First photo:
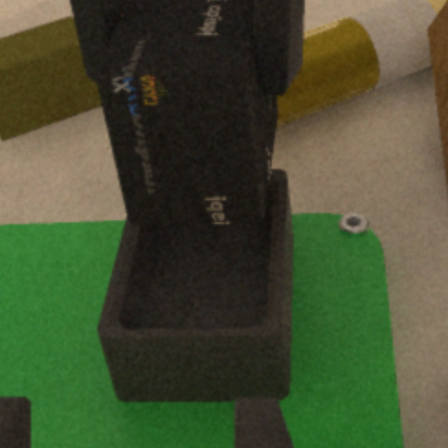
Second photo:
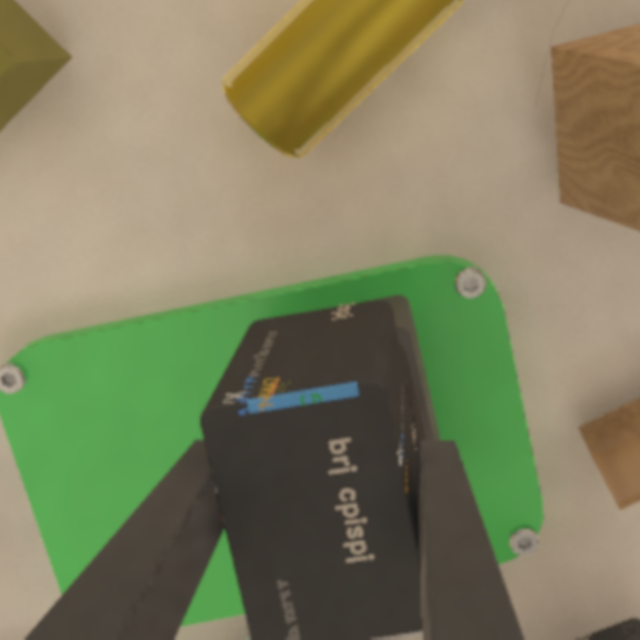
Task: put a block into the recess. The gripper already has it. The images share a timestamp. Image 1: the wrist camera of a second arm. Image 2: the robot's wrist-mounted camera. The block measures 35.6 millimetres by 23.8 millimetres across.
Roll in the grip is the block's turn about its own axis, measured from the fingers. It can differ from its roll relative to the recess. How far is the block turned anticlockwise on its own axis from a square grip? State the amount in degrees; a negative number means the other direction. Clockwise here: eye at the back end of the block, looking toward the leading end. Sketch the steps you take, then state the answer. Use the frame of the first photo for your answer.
Across its leading end, its midline runs from [146, 163] to [272, 160]
Square in the fingers, that would run from [149, 156] to [270, 167]
So it's rolled about 10° anticlockwise
Final answer: 10

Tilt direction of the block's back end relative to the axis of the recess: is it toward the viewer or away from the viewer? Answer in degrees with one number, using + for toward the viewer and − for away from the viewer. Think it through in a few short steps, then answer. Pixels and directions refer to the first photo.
Leading end at [208, 162]
20 mm back along its center line: [193, 69]
If it were straight, that would be at [193, 70]
The difference has a component of 1.0 px away from the viewer
At about 2.95 px/mm, that's 1.0 / 2.95 = 0.3 mm
Its back end leans asin(0.3 / 20) = 1° that way, so its leading end points toward the viewer
Final answer: -1

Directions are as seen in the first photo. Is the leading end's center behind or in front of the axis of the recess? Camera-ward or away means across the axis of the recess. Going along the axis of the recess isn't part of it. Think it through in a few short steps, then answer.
The first photo: leading end at [208, 162], recess at [200, 244]
The second photo: leading end at [338, 410], recess at [350, 449]
Let g be the gap along the axis, d the offset away from the first photo's camera, and s the offset to the right in the first photo
s ≈ 3.9 mm
In the first photo it looks 14.6 mm out along the axis: 0.74 g + 0.67 d - 0.01 s = 14.6
In the second photo it looks -5.8 mm out along the axis: 0.52 g - 0.73 d - 0.44 s = -5.8
Solving: g = 8.9 mm, d = 12.0 mm
Final answer: behind

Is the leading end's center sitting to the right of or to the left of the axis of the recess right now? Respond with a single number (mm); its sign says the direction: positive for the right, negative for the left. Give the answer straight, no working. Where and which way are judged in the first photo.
3.9

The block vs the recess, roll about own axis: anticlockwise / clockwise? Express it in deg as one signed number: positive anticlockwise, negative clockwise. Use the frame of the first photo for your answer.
-2

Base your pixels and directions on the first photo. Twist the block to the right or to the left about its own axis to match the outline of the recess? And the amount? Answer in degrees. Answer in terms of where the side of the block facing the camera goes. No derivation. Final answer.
2° right
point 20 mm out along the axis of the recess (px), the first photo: [184, 155]
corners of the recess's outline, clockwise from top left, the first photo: [148, 182], [273, 177], [265, 321], [114, 324]
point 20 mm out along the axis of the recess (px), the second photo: [341, 519]
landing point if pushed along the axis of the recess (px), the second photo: [342, 384]
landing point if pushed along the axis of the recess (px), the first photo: [214, 199]

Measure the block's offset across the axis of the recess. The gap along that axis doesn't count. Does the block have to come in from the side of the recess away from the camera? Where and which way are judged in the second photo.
No

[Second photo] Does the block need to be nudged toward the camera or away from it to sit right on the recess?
Away from it

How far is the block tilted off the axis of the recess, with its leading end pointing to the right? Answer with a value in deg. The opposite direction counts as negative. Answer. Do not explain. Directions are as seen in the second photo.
0
